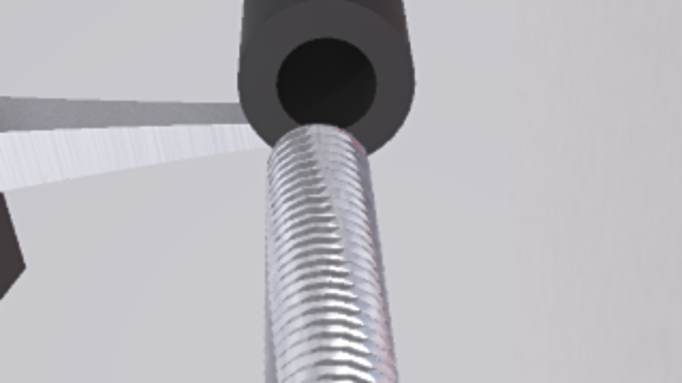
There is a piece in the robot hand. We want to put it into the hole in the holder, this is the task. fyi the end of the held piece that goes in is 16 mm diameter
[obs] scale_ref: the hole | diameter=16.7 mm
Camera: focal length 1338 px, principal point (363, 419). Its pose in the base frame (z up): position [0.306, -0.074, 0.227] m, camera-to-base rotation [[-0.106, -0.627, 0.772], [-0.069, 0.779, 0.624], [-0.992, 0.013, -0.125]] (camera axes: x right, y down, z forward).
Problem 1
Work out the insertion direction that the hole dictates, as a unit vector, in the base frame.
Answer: [1.00, 0.00, -0.07]
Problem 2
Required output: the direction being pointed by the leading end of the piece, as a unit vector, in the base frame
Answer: [1.00, 0.04, -0.05]
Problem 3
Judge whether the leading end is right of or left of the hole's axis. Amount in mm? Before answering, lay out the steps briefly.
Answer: Leading end at (317, 170), hole at (326, 85)
Gap along the axis ≈ 26.6 mm
Pushed straight in, it lands at (315, 93)
Its miss has a component of 11.3 px left
Scale that way ≈ 6.03 px/mm
Offset = 11.3 / 6.03 = 1.9 mm
Answer: left, 1.9 mm
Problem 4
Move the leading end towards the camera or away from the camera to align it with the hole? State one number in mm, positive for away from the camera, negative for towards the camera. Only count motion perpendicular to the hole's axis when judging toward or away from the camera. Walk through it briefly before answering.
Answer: Leading end at (317, 170), hole at (326, 85)
Gap along the axis ≈ 26.6 mm
Pushed straight in, it lands at (315, 93)
Its miss has a component of 6.9 px away from the camera
Scale that way ≈ 5.63 px/mm
Offset = 6.9 / 5.63 = 1.2 mm
Answer: -1.2
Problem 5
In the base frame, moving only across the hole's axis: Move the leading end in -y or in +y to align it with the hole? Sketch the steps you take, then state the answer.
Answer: Move right ≈ 1.9 mm, along [-0.07, -0.08, -0.99]
Move away from the camera ≈ -1.2 mm, along [-0.01, 1.00, -0.08]
y: 1.9 × -0.08 + -1.2 × 1.0 = -1.4 mm
Answer: -y
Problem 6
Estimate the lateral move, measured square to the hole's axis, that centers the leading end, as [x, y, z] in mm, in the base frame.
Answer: [-0.1, -1.4, -1.8]
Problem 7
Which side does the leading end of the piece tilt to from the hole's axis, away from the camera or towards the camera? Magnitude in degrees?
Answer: away, 2°
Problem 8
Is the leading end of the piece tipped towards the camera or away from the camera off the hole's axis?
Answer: away
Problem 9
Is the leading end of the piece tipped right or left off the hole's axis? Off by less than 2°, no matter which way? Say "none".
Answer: none
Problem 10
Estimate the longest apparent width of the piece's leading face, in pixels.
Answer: 95 px
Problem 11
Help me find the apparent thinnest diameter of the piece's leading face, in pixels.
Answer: 87 px
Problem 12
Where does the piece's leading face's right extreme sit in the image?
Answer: (365, 168)
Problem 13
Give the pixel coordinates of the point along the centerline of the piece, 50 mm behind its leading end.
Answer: (330, 356)
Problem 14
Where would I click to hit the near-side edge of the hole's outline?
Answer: (325, 37)
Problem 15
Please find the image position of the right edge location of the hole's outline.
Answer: (376, 84)
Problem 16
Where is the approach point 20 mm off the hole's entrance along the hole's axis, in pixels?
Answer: (329, 142)
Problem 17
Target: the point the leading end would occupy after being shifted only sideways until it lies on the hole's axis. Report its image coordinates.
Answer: (329, 162)
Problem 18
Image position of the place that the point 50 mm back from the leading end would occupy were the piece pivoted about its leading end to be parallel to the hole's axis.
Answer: (323, 368)
